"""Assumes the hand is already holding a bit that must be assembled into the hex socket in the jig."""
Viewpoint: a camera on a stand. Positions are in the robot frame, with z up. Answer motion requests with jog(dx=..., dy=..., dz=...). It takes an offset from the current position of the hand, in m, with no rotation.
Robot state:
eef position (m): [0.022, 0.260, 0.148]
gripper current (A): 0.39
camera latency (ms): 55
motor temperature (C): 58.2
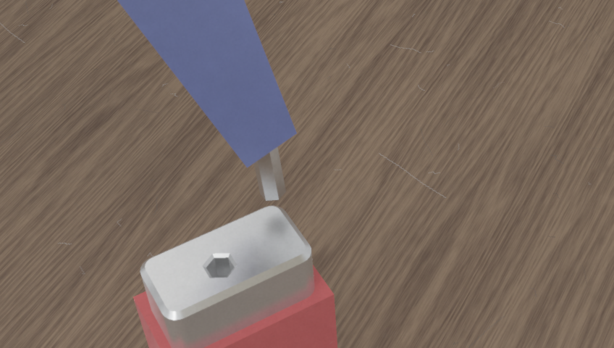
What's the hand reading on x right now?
0.022 m

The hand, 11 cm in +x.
jog(dx=0.110, dy=0.000, dz=0.000)
